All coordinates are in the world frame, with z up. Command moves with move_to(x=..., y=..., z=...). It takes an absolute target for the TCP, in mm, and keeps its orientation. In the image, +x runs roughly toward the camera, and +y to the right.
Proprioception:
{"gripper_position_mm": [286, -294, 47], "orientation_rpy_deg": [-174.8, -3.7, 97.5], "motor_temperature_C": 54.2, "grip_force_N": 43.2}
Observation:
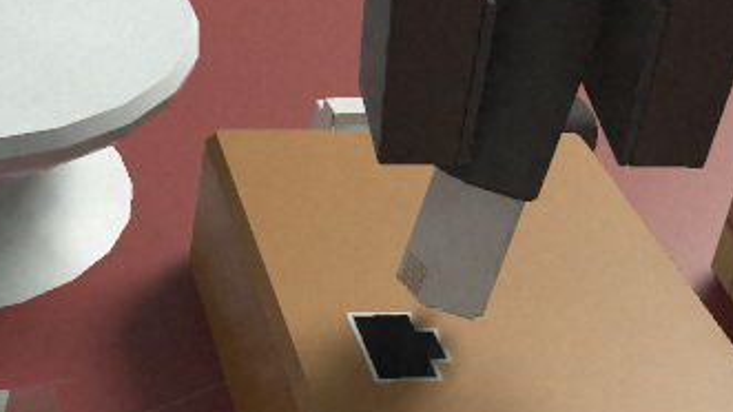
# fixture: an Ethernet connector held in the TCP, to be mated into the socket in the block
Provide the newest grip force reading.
43.2 N
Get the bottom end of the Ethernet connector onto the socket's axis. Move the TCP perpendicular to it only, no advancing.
move_to(x=290, y=-298, z=47)
